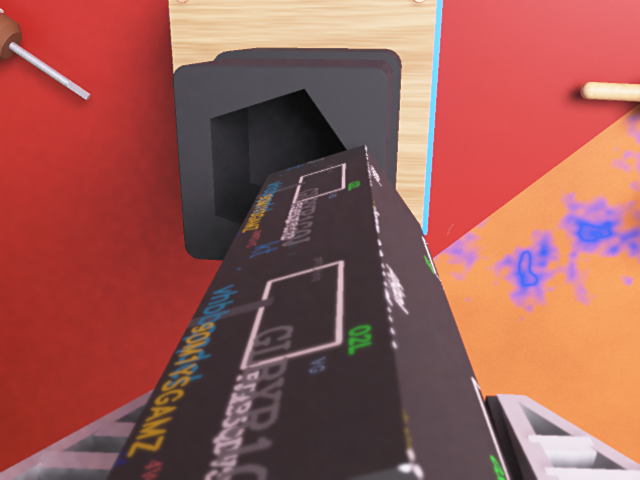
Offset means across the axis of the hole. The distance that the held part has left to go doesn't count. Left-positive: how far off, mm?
-15 mm
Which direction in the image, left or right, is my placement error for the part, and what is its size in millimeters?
Right, 15 mm
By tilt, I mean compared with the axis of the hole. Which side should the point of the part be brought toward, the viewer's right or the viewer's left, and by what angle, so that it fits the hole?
The viewer's right, 6°
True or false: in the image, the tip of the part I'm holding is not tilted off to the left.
False
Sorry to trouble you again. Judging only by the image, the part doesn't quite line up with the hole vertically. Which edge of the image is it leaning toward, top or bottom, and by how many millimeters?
Bottom, 11 mm
